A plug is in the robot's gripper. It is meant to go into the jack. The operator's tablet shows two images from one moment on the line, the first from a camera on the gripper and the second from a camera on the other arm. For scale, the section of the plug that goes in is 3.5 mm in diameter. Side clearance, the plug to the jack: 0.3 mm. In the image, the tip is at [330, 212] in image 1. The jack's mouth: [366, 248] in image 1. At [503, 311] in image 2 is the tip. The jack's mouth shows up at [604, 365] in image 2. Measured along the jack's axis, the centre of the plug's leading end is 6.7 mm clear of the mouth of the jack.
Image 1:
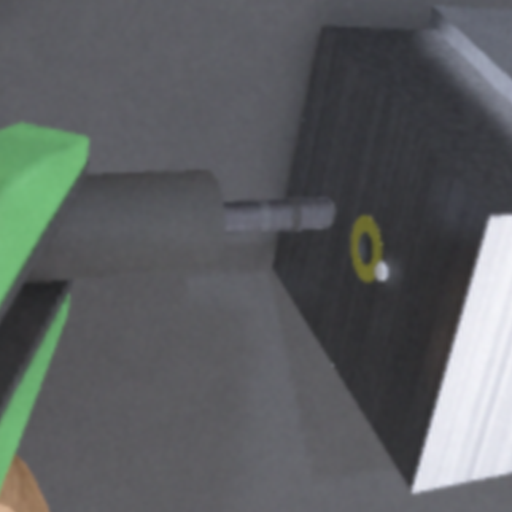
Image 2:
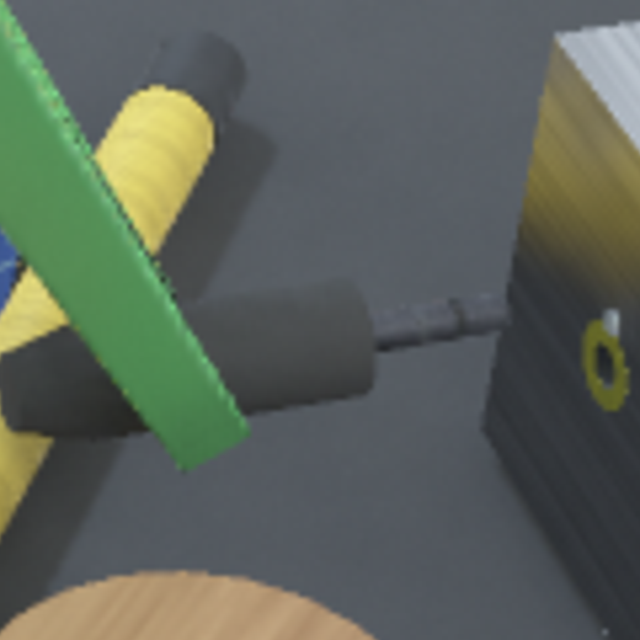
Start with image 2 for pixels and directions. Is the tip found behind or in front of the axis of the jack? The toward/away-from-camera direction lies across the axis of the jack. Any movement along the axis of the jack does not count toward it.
behind
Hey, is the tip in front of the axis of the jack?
no
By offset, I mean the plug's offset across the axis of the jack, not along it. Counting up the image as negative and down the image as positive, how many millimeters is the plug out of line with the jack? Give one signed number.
-6.1 mm
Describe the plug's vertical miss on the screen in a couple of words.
Too far up
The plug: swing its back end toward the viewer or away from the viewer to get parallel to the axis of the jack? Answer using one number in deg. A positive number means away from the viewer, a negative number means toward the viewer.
0
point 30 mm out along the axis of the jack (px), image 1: [105, 268]
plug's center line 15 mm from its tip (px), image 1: [198, 219]
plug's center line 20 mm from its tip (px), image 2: [287, 347]
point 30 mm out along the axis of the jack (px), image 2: [277, 421]
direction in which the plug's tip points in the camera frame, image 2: [0.97, -0.15, 0.19]
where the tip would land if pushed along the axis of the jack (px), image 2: [574, 299]
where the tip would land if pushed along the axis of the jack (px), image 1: [384, 209]
